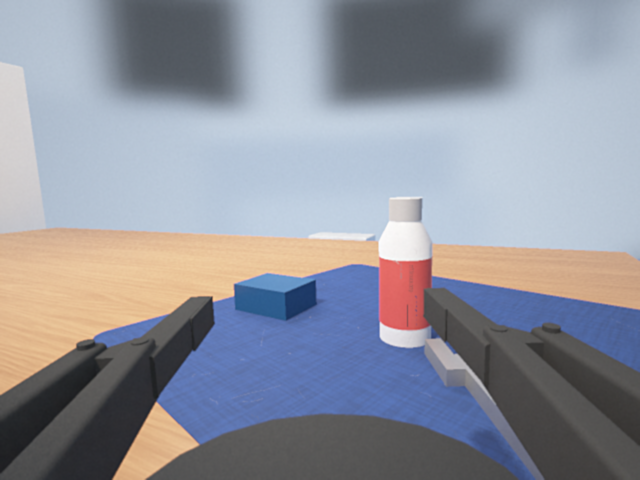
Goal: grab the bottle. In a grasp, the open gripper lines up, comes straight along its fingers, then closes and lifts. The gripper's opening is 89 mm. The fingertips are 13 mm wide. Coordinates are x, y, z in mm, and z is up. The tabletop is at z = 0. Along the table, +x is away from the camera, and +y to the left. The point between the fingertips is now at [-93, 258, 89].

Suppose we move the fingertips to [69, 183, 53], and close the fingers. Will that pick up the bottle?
Yes
